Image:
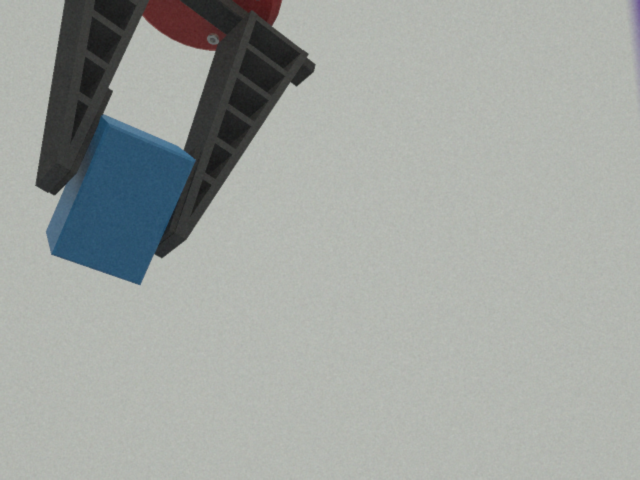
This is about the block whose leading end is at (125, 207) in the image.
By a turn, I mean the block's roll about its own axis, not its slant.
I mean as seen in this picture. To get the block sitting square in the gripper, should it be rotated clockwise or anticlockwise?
Clockwise

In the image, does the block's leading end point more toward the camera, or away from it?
Toward

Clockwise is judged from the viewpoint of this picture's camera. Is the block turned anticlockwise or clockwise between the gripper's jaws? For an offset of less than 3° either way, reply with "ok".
Anticlockwise

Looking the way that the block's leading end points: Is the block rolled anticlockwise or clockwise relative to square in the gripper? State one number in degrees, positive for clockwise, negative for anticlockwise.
9.7
